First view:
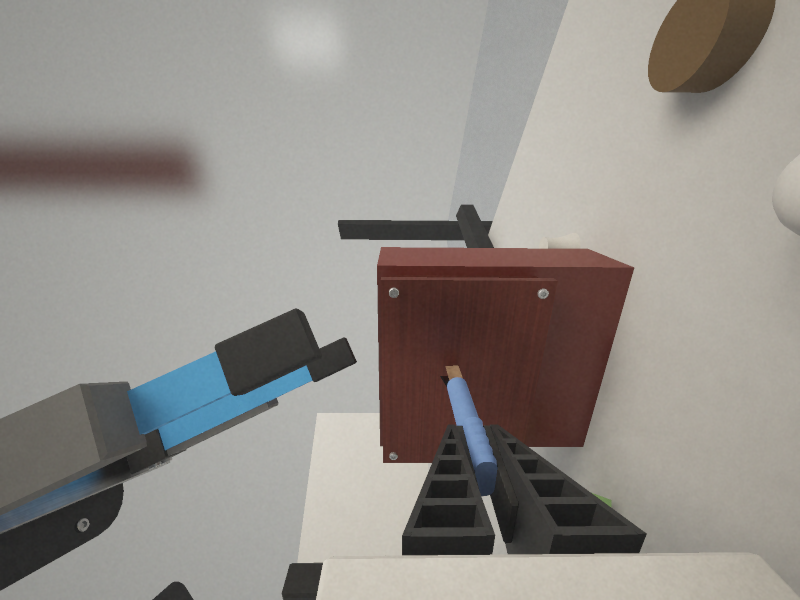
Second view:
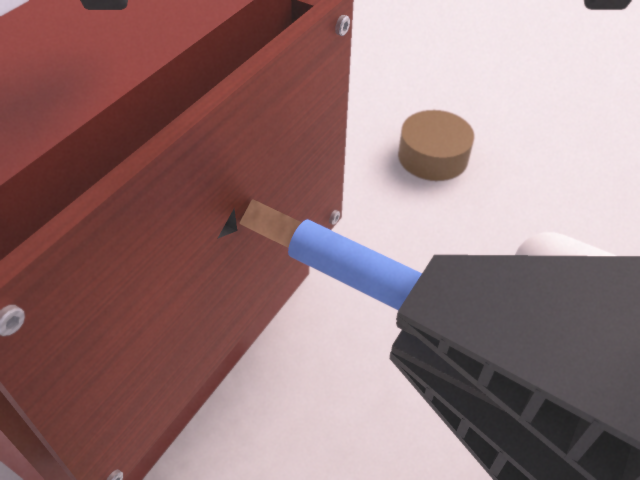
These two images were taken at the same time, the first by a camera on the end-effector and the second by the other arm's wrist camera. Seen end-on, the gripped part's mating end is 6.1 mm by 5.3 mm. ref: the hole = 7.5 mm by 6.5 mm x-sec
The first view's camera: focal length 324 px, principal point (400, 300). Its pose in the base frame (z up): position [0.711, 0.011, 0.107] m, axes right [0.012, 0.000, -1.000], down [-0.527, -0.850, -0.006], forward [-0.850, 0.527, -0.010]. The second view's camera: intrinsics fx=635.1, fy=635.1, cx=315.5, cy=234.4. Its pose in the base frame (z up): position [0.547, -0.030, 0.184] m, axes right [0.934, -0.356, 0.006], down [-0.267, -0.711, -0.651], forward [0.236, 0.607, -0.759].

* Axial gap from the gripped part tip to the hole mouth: 0 mm
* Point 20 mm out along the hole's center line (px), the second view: (309, 266)
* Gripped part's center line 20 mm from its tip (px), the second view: (326, 251)

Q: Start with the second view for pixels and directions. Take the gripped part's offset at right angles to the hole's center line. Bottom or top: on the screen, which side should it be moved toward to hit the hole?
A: bottom

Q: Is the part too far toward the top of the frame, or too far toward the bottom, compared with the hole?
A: Too far toward the top
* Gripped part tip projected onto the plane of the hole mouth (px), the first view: (451, 368)
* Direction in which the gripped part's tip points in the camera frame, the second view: [-0.85, -0.41, 0.33]
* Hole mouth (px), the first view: (447, 379)
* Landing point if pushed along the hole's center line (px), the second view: (247, 212)
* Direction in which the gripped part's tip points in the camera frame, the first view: [-0.02, -0.35, 0.94]
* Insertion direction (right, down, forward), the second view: [-0.84, -0.41, 0.35]
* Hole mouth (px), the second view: (229, 225)
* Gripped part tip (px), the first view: (451, 368)
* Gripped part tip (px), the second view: (248, 213)

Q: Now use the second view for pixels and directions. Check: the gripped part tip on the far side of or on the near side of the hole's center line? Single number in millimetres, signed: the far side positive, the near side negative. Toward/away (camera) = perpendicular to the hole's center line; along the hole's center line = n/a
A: 5

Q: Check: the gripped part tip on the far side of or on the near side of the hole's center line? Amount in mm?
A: 5 mm to the far side

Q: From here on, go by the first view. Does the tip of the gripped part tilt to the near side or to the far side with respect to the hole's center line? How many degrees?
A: 1 degree to the far side

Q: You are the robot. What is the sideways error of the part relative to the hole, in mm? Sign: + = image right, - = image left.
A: +3 mm

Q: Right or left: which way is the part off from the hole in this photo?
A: It's off to the right.
